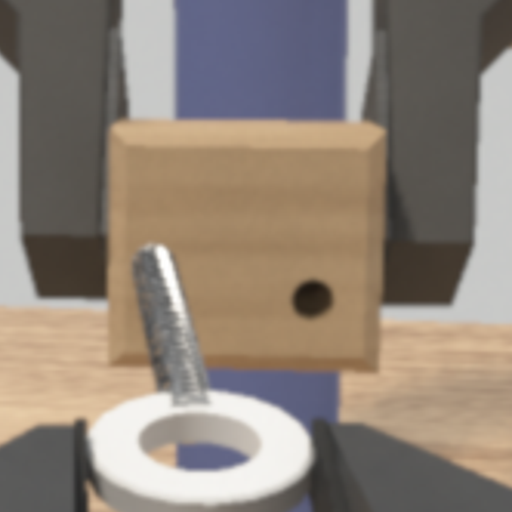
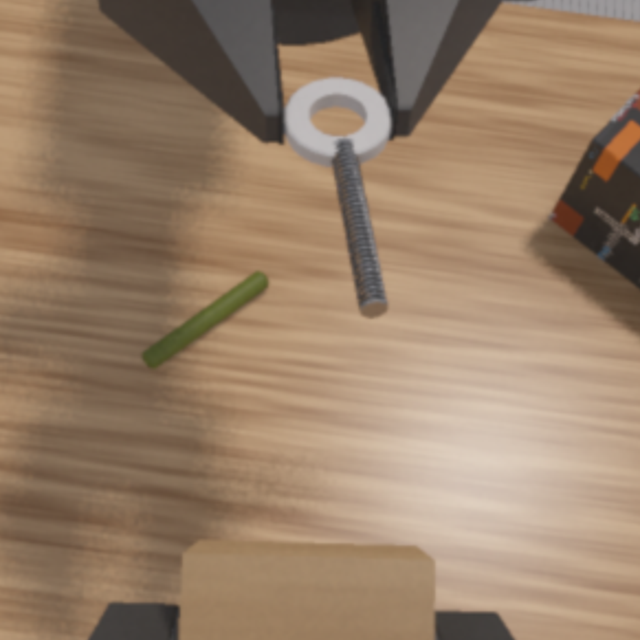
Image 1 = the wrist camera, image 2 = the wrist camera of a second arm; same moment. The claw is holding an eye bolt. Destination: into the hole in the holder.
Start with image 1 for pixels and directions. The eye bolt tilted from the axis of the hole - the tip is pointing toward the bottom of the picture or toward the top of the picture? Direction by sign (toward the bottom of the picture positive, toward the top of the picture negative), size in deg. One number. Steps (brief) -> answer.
Tip at (153, 264)
30 mm back along its center line: (193, 431)
If it were straight, that would be at (133, 317)
The difference has a component of 117.0 px toward the bottom of the picture
At about 14.19 px/mm, that's 117.0 / 14.19 = 8.2 mm
Its tail end leans asin(8.2 / 30) = 16° that way, so its tip points toward the top of the picture
So: -16
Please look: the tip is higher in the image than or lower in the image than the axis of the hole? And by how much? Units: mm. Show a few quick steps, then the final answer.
Tip at (153, 264), hole at (312, 300)
Gap along the axis ≈ 31.8 mm
Pushed straight in, it lands at (167, 227)
Its miss has a component of 71.5 px toward the top of the picture
Scale that way ≈ 9.51 px/mm
Offset = 71.5 / 9.51 = 7.5 mm
So: 7.5 mm higher
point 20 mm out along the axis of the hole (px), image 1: (322, 331)
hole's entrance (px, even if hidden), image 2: (250, 556)
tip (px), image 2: (374, 310)
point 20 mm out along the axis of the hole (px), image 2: (254, 409)
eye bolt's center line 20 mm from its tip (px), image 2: (351, 193)
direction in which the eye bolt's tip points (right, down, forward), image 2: [0.12, 0.90, -0.42]
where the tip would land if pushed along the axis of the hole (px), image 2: (371, 552)
